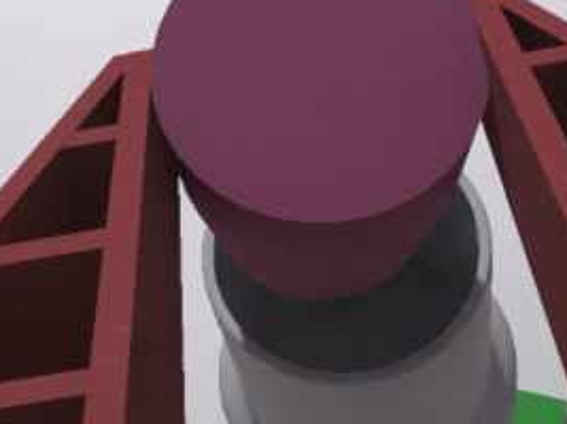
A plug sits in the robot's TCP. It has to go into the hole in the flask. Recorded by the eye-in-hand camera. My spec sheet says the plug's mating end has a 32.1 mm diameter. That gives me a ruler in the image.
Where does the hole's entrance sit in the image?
(344, 246)

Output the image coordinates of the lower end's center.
(319, 196)

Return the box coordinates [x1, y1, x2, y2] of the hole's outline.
[213, 131, 479, 372]

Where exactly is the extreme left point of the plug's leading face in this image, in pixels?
(212, 213)

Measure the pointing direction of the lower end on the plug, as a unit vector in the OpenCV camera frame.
[0.05, 0.40, 0.91]

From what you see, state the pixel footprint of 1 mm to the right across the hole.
8.3

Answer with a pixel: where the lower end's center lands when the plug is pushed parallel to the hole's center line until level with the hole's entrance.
(322, 210)

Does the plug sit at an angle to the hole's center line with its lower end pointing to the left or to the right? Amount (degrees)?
Left, 4°

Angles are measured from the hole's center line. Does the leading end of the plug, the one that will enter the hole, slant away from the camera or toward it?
away

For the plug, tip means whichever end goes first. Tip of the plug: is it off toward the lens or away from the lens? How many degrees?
Away from the lens, 5°

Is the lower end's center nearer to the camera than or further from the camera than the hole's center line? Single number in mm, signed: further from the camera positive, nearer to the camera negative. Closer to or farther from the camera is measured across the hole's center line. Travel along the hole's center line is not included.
5.4

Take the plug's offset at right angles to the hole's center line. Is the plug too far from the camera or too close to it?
Too far from the camera, by 5.4 mm.

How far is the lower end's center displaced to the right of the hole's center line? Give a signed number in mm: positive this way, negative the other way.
-1.9

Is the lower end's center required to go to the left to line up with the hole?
No
